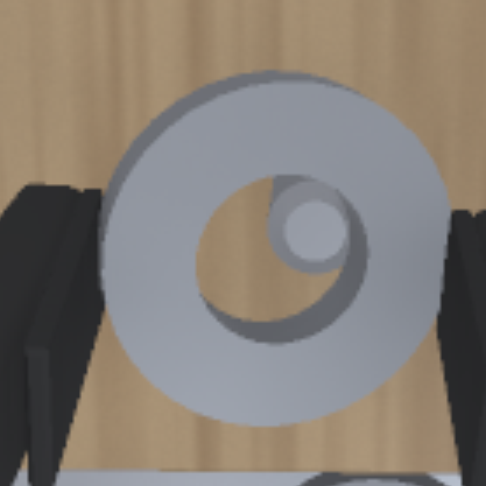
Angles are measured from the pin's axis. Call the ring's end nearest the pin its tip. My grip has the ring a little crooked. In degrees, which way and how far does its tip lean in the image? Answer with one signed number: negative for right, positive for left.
15°
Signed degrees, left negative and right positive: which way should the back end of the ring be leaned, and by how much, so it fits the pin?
-15°
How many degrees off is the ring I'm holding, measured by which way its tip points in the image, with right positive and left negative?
-15°
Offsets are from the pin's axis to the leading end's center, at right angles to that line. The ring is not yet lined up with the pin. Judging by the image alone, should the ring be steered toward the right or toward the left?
Toward the right
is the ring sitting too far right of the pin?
no
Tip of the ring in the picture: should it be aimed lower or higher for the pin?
lower
